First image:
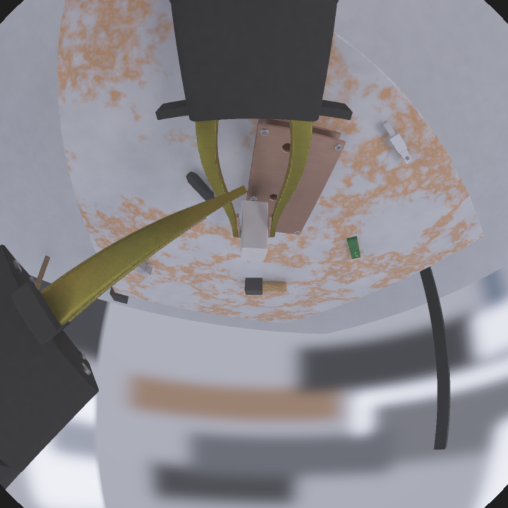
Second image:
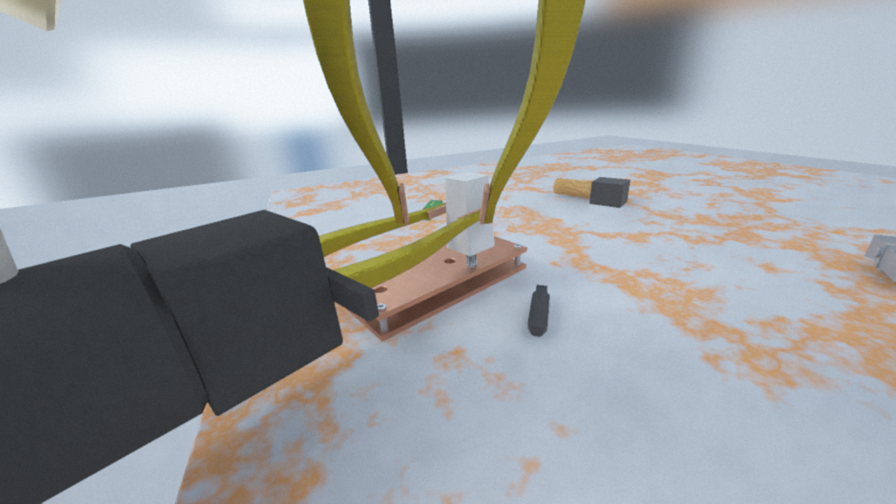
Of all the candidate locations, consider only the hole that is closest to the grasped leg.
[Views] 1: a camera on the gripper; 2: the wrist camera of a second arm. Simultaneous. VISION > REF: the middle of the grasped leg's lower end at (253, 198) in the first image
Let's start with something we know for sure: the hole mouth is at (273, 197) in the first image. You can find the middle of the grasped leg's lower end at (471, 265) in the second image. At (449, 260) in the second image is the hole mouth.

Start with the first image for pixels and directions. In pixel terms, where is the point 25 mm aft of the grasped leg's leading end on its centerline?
(253, 216)
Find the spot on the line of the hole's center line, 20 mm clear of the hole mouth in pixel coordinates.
(274, 211)
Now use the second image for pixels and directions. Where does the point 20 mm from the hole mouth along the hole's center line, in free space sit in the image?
(448, 237)
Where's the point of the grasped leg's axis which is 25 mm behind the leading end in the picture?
(470, 234)
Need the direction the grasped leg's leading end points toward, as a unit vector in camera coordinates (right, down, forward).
[0.08, 0.92, 0.39]
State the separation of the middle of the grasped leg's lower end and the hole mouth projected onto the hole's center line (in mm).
1
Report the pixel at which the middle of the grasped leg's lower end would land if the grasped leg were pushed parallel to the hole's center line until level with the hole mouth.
(471, 266)
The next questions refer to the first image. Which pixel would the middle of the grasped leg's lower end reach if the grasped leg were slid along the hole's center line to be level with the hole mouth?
(253, 198)
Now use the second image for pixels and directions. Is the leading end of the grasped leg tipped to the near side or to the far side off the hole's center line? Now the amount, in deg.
1.2° to the near side
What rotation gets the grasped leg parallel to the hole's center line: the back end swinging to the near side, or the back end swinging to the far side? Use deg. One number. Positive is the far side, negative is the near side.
-1.2
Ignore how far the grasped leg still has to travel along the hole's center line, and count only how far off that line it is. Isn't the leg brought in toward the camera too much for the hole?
Yes
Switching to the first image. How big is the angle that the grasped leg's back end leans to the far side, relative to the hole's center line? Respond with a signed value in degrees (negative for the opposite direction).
0.0
